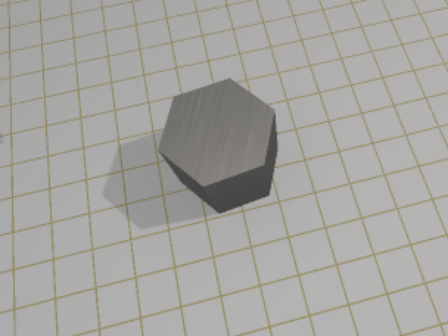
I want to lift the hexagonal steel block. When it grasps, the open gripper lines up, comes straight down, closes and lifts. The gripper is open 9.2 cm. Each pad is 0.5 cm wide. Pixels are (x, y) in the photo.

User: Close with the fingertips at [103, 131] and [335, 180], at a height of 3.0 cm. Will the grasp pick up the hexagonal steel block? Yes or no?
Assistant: Yes
